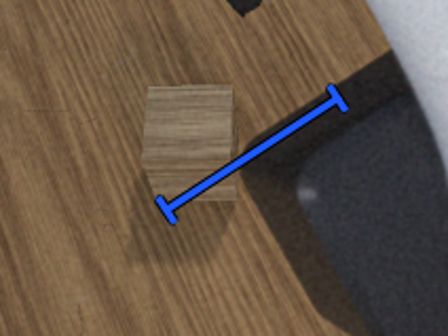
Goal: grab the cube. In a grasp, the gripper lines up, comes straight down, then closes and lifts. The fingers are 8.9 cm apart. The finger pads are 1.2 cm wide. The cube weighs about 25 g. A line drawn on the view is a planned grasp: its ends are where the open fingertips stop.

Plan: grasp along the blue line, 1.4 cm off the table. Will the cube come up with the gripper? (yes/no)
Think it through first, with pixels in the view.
Open fingertips: (166, 210) and (337, 98)
Way in: clear.
The fingers overlap it by 2.0 cm from their tips.
They meet a corner or a slope.
That's too steep for friction to hold.
Answer: no
